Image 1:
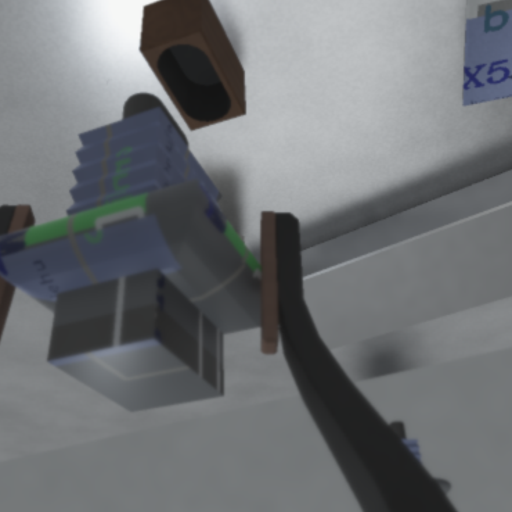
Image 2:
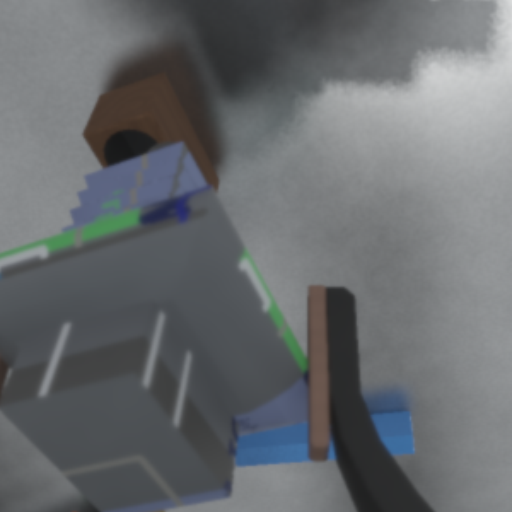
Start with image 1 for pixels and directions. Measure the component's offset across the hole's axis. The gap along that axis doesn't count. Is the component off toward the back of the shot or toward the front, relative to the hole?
Toward the back
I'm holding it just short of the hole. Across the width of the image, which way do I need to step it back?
To the right.
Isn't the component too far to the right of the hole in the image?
No
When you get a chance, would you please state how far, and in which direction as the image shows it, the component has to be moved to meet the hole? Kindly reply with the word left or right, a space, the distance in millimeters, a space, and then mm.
right 7.1 mm
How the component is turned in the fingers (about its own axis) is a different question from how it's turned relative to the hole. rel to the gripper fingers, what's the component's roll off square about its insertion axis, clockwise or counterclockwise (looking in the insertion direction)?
counterclockwise
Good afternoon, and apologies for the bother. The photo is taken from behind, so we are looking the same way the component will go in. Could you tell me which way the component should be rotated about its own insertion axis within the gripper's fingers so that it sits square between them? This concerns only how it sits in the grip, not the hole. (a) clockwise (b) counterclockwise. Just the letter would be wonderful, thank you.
a
